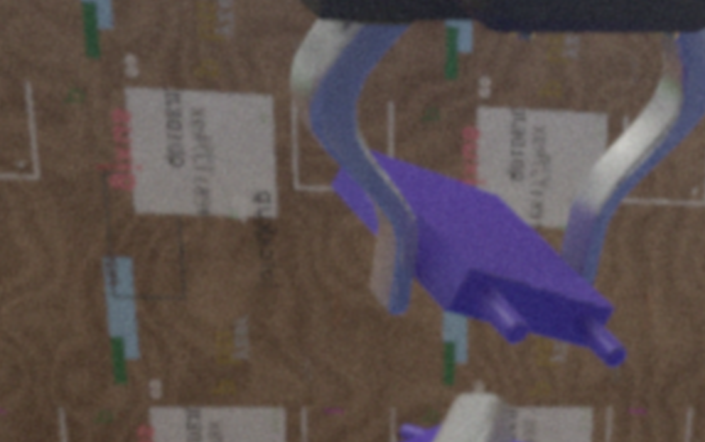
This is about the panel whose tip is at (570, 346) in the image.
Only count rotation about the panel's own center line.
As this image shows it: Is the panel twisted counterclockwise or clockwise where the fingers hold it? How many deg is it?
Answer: clockwise, 22 degrees
